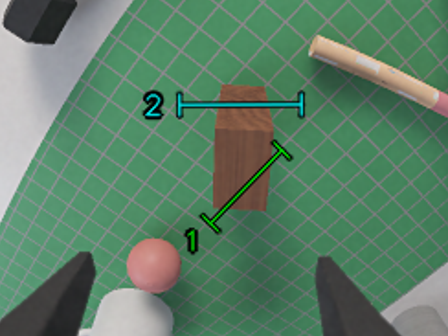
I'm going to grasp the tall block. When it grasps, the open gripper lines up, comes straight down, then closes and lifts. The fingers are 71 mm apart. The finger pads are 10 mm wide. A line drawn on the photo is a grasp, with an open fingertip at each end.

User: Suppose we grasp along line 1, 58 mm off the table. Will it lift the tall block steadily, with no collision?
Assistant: No
